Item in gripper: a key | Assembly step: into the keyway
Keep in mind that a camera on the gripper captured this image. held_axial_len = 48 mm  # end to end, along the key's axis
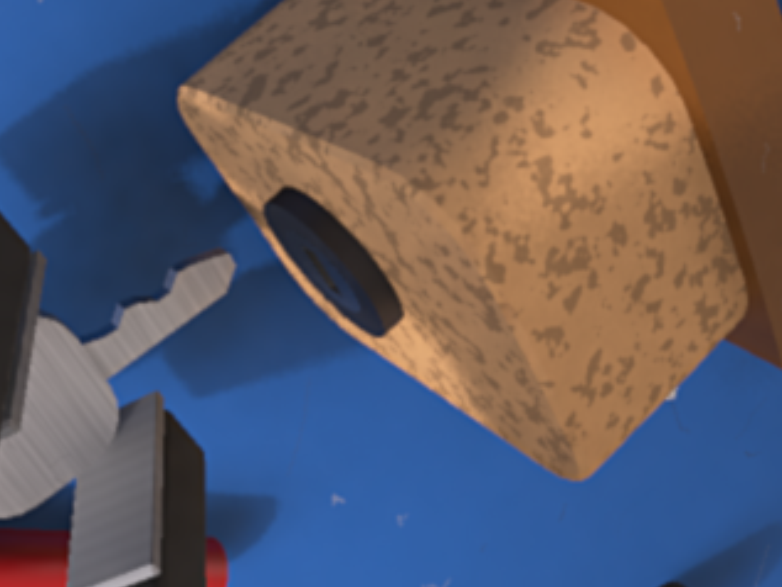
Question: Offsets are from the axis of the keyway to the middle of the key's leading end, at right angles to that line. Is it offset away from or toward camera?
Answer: Away

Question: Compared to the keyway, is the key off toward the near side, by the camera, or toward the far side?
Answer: Toward the far side, 13.5 mm.
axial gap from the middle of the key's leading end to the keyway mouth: 5.3 mm
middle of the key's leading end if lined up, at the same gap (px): (290, 299)
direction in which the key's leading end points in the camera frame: [0.81, -0.59, 0.03]
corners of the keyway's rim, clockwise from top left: (301, 244), (314, 252), (344, 297), (330, 289)

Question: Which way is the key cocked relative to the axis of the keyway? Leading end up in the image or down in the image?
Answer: down

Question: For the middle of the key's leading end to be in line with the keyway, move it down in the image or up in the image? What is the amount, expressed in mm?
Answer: down, 9.4 mm

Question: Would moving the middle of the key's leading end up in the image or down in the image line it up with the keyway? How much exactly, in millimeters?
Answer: down, 9.4 mm
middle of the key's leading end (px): (228, 256)
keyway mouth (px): (322, 271)
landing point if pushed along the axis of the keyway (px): (257, 230)
